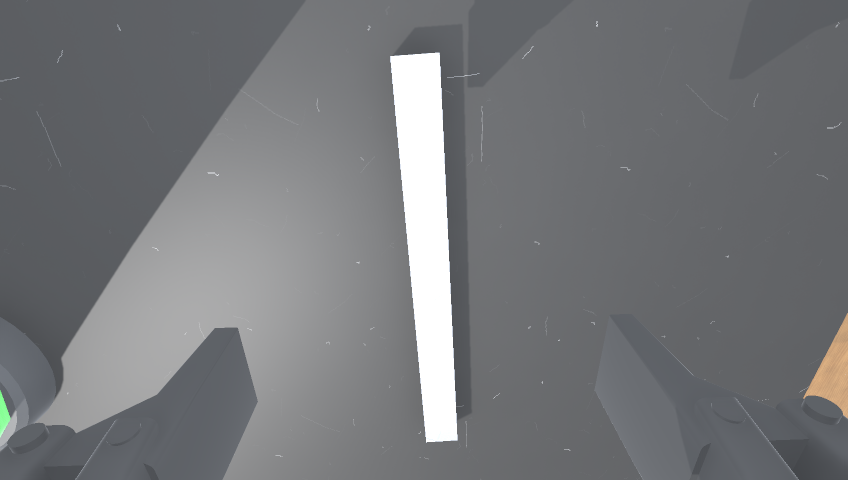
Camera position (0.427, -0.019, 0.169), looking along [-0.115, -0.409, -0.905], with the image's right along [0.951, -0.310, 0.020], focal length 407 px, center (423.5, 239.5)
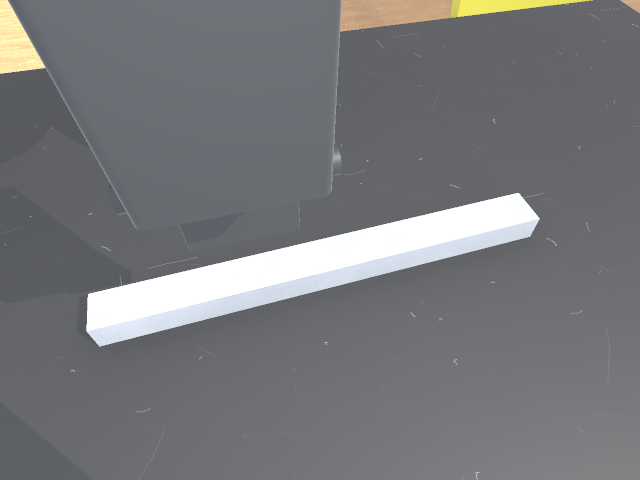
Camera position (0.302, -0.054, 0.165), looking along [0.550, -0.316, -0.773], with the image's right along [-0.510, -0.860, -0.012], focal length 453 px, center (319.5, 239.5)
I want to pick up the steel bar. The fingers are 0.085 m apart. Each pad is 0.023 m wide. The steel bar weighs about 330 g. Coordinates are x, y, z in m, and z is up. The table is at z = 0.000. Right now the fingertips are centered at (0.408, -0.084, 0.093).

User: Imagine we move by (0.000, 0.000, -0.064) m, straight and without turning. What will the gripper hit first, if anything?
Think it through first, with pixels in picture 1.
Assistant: Path of the gripper's tip: (425, 360) to (421, 245)
Height above the table: 0.093 m to 0.029 m
Nothing is in the way.
Answer: Nothing

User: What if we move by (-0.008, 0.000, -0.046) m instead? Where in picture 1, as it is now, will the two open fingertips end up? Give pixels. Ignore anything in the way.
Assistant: (277, 277) and (522, 269)

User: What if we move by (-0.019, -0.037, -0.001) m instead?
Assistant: (252, 476) and (551, 465)

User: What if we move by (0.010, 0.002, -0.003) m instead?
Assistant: (287, 340) and (636, 328)

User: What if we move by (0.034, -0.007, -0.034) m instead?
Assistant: (398, 279) and (668, 270)
